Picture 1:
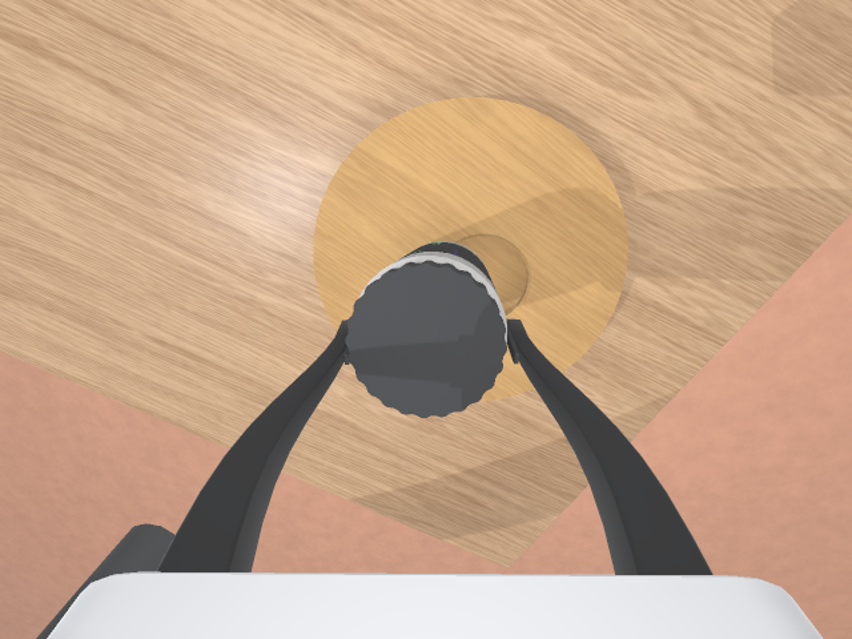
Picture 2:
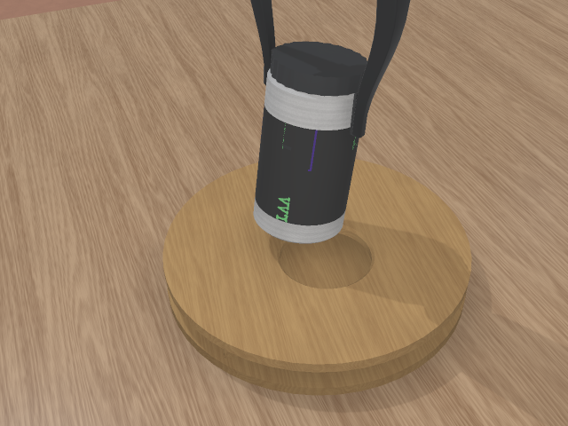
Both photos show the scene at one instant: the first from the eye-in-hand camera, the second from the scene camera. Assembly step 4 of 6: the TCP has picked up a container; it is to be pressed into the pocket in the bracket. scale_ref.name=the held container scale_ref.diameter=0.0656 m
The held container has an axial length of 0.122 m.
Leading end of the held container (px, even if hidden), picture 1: x=442, y=288
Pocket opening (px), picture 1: x=481, y=282
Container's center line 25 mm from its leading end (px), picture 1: x=440, y=295
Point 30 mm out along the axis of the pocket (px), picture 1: x=482, y=297
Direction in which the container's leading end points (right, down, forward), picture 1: [0.10, -0.25, 0.96]
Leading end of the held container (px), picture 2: x=298, y=218
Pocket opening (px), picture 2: x=325, y=253
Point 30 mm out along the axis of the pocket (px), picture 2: x=326, y=222
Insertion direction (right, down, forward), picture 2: [0.02, 0.77, 0.63]
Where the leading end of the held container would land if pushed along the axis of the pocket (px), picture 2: x=298, y=237
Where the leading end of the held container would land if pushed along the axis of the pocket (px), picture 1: x=444, y=280
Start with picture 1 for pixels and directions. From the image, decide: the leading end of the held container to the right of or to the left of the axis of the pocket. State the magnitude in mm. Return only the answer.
27 mm left
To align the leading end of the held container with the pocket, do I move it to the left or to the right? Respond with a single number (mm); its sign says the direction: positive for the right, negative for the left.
27
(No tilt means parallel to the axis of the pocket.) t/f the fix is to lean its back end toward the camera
false
